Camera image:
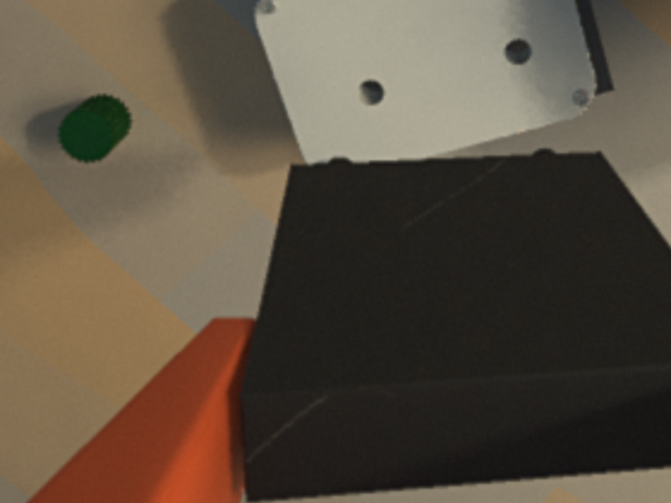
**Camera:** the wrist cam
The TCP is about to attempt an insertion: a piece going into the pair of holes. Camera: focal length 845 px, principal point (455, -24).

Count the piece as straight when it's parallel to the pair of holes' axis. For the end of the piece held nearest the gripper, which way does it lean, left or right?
right
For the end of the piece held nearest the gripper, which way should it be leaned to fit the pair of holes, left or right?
left
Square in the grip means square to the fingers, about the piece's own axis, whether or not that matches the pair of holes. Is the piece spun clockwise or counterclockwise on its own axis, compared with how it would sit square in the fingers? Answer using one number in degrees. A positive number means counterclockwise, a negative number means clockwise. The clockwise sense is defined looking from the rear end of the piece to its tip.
0
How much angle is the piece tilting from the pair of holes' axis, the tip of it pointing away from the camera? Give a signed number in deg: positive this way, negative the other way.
+3
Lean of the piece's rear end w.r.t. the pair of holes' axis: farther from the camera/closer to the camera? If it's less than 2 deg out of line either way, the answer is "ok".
closer
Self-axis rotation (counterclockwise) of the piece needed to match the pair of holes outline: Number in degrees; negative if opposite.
+16
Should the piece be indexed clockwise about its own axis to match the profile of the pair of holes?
no
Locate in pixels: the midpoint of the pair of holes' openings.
(443, 72)
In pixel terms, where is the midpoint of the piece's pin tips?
(442, 166)
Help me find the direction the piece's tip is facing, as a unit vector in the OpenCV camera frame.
[-0.11, -0.17, 0.98]
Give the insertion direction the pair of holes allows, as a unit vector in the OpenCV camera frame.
[0.02, -0.21, 0.98]
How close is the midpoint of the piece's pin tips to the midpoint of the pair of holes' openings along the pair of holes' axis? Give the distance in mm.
62 mm
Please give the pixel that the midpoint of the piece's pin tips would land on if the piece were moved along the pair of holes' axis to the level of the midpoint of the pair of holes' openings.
(449, 73)
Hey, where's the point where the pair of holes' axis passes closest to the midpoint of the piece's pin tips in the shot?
(435, 165)
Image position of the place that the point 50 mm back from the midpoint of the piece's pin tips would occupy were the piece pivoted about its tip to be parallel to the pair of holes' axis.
(433, 305)
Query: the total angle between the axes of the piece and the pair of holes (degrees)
7 deg
